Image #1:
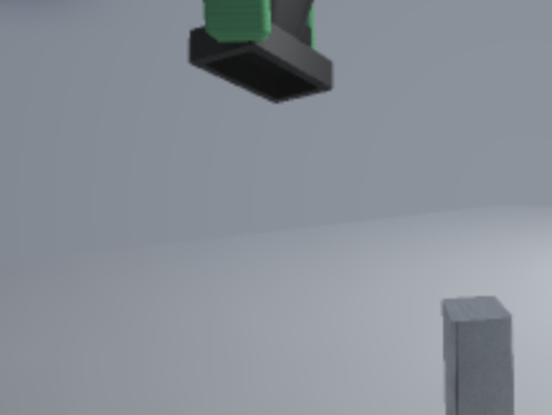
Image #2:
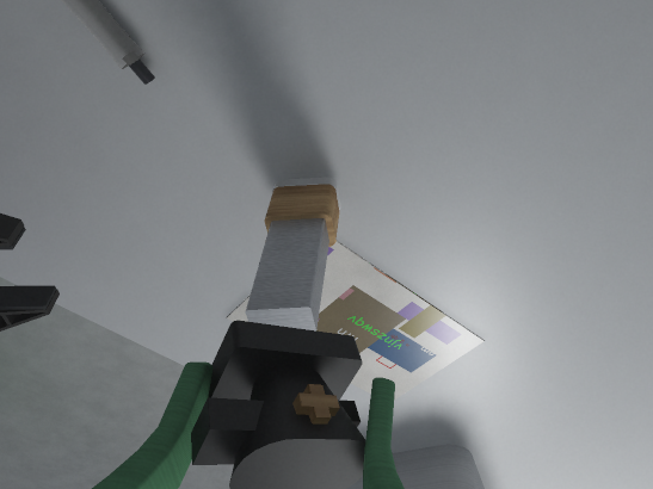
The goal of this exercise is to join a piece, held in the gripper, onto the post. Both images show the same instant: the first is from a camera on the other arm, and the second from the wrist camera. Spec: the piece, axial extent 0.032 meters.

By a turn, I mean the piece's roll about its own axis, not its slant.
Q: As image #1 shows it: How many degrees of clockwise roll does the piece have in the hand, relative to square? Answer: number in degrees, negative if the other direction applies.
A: -23
